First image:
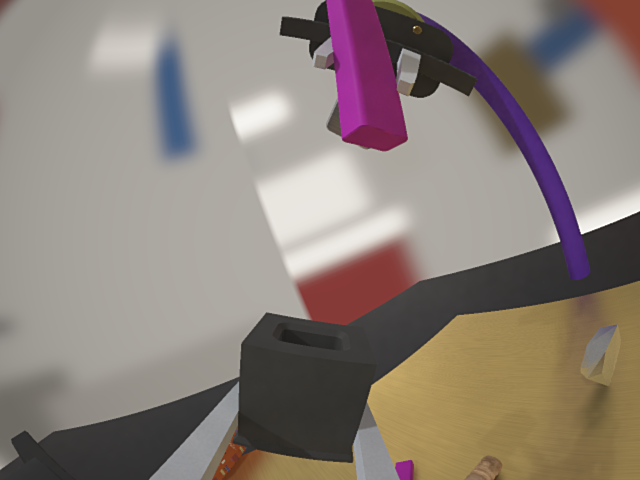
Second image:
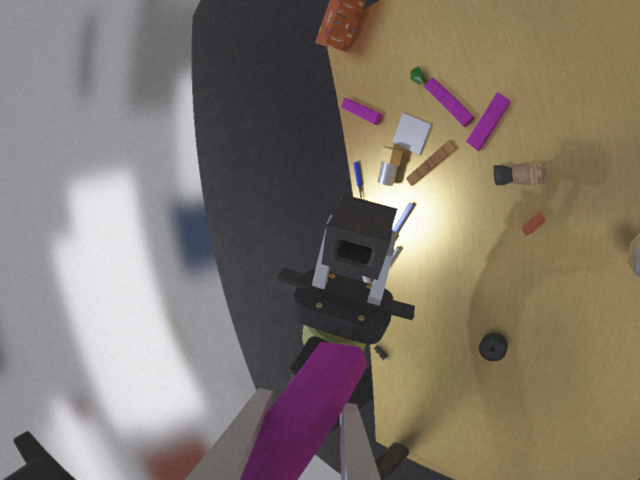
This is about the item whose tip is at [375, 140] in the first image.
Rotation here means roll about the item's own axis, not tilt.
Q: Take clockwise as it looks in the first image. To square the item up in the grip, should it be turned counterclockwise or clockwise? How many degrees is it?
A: 28 deg counterclockwise
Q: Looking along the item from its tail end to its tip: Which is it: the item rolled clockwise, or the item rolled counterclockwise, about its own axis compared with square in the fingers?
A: Counterclockwise
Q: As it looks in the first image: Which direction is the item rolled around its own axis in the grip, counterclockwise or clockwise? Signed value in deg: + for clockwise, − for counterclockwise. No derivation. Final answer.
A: 28
